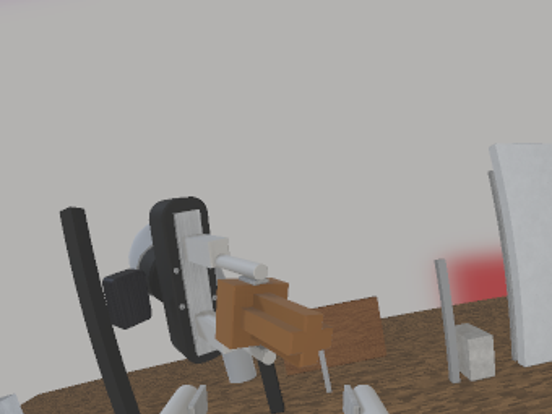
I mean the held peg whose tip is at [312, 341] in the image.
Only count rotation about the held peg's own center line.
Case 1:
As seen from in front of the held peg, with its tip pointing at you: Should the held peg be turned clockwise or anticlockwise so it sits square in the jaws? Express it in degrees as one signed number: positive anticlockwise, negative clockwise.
+11
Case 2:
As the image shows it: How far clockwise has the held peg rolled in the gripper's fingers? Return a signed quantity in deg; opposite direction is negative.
+11
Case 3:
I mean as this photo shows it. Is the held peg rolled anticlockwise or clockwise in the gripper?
Clockwise
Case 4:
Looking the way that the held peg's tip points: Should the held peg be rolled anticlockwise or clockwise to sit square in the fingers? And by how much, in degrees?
Clockwise, 11°
